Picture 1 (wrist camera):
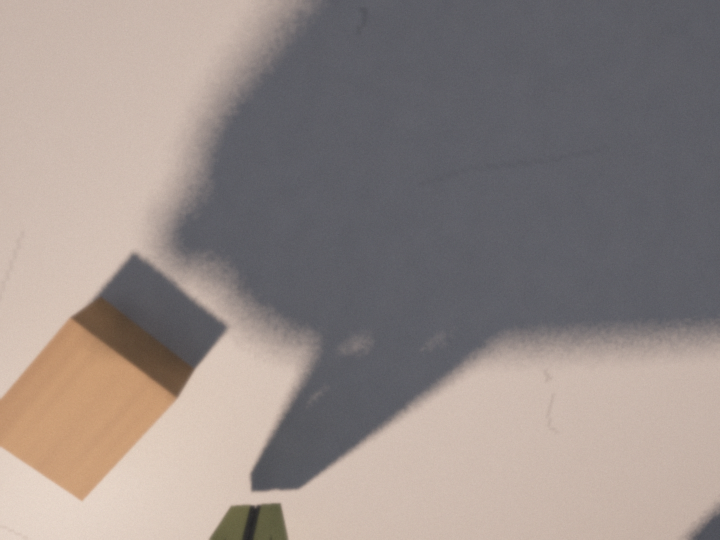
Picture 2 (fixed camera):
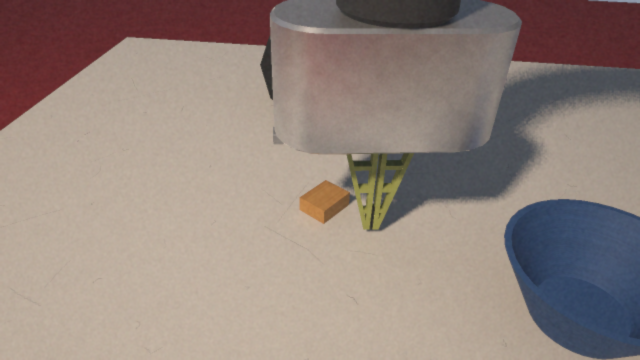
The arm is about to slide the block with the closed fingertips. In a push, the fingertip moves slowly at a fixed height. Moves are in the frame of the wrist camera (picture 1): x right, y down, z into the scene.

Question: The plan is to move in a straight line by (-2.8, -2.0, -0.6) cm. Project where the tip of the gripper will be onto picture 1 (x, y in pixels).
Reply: (92, 417)

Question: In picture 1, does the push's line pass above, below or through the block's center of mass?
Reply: Below it

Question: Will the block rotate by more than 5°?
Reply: Yes

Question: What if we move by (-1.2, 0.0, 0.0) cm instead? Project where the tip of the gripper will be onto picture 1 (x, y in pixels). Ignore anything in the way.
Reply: (193, 513)
